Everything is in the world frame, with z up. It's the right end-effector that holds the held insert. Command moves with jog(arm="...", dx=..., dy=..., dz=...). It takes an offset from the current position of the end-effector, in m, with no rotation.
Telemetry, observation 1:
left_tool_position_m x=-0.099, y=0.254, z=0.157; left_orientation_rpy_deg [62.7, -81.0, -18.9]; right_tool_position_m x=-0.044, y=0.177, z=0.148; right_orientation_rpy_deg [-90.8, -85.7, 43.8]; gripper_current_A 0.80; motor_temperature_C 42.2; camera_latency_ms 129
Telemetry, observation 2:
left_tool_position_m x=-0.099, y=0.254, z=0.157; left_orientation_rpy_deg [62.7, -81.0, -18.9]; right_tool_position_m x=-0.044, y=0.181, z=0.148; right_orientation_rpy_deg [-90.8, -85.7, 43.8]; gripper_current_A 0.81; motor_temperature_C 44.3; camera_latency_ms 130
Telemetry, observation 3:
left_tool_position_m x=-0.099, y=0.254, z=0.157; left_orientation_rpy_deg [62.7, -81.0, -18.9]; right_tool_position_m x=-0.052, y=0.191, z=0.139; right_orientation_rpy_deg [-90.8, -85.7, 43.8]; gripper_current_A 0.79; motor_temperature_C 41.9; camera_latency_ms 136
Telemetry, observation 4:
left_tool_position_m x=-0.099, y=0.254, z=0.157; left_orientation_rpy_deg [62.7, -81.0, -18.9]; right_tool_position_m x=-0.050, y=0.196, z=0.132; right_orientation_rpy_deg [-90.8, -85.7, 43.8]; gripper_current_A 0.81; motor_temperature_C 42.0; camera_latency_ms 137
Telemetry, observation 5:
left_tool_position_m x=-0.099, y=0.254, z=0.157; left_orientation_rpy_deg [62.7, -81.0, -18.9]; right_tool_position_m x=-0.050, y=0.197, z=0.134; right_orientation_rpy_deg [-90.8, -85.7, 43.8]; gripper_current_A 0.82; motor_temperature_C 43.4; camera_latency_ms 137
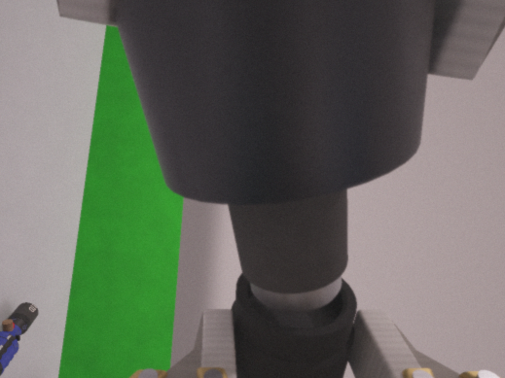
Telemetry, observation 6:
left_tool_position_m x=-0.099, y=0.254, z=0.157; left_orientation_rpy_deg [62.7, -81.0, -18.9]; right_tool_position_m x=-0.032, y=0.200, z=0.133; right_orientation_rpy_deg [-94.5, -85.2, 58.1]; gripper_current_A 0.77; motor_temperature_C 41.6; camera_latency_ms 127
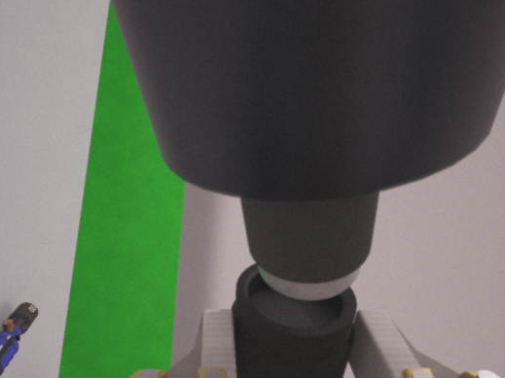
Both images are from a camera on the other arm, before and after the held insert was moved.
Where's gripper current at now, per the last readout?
0.77 A
